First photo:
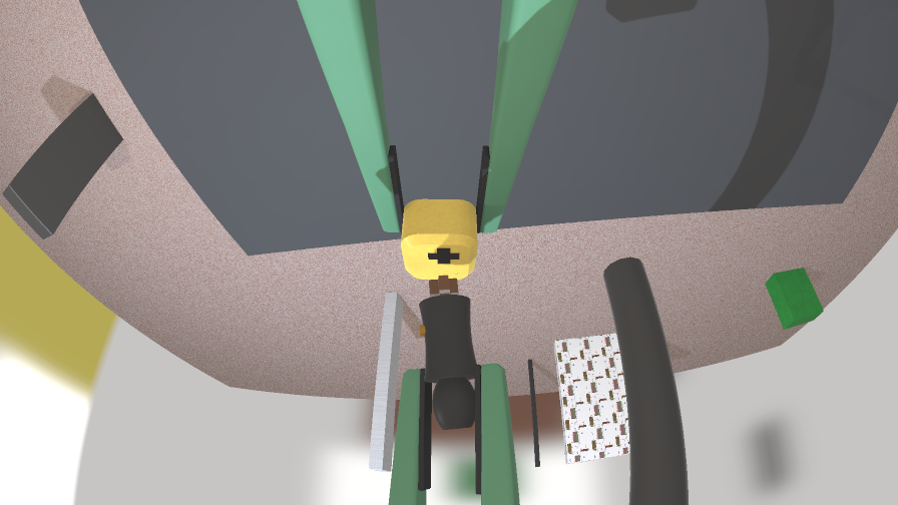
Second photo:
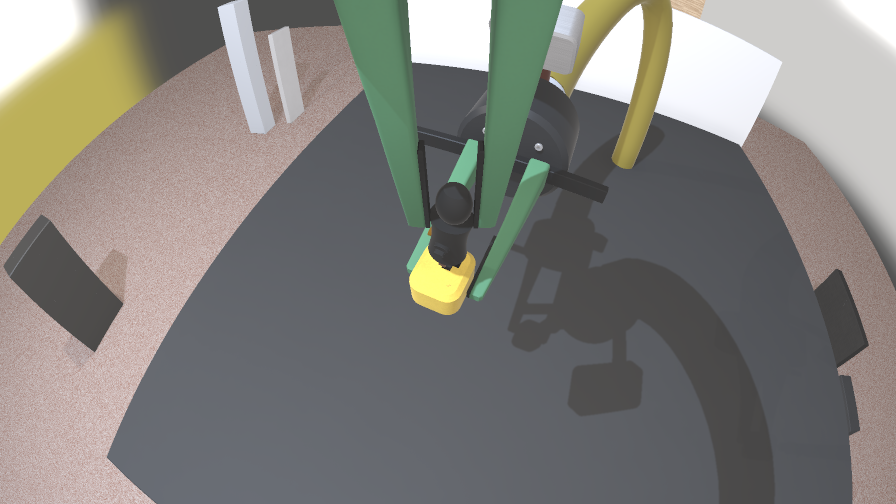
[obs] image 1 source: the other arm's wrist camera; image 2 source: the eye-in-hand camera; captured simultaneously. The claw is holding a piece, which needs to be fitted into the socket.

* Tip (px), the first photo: (442, 280)
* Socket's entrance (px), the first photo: (443, 256)
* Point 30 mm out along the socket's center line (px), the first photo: (443, 347)
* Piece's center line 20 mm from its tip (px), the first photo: (448, 341)
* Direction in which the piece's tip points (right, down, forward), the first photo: [-0.09, -0.88, 0.47]
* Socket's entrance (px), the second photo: (450, 260)
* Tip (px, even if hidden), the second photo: (446, 258)
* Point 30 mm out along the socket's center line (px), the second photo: (450, 218)
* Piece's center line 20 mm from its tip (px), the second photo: (449, 233)
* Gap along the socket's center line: 7.0 mm
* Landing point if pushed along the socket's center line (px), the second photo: (446, 266)
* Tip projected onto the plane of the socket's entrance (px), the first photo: (443, 261)
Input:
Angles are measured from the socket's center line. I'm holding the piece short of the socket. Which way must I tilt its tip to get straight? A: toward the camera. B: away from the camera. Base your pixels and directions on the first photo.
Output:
B
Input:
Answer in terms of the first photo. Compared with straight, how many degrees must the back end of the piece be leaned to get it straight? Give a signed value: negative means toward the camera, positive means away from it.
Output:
-2.6°
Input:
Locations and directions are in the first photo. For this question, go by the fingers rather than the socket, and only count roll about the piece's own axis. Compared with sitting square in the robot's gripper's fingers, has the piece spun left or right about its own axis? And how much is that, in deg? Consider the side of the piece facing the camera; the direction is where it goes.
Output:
25.1° right
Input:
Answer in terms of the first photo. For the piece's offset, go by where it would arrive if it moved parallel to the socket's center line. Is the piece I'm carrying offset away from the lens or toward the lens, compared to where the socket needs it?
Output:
It's offset away from the lens.
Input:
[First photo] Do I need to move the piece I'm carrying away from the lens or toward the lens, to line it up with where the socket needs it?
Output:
I need to move it toward the lens.
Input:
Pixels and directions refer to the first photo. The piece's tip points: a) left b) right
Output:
a
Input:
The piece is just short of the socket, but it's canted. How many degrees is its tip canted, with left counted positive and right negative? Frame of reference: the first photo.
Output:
+5.4°
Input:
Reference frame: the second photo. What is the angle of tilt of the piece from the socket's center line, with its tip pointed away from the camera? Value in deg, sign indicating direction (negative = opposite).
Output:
4.7
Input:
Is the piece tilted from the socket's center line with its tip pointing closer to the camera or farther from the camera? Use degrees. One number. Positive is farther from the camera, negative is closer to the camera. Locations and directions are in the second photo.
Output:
4.7
